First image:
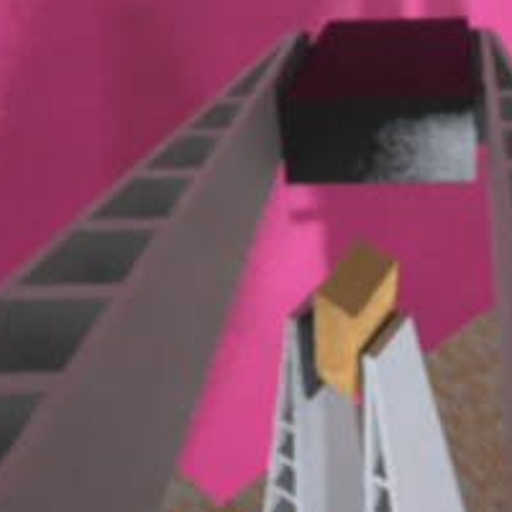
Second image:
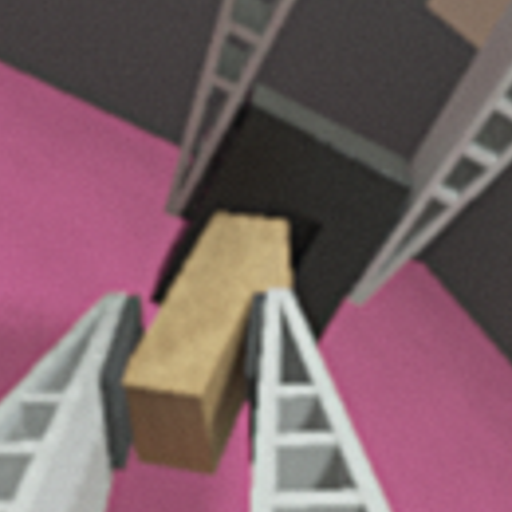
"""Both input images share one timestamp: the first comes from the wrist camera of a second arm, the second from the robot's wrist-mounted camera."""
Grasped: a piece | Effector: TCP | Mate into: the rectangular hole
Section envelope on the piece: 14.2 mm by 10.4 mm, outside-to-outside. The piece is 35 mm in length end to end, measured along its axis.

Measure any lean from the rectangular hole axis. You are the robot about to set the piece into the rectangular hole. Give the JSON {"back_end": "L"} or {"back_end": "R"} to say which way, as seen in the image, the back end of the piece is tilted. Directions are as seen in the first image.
{"back_end": "L"}
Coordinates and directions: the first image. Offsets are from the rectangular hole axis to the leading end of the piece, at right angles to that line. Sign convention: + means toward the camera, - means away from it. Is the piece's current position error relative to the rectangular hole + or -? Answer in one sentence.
The error is +.
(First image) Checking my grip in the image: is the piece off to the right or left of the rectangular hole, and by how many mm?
Left, 9.0 mm
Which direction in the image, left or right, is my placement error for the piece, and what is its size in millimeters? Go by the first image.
Left, 9.0 mm
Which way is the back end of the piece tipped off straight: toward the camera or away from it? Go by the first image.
The back end is tipped away from the camera.
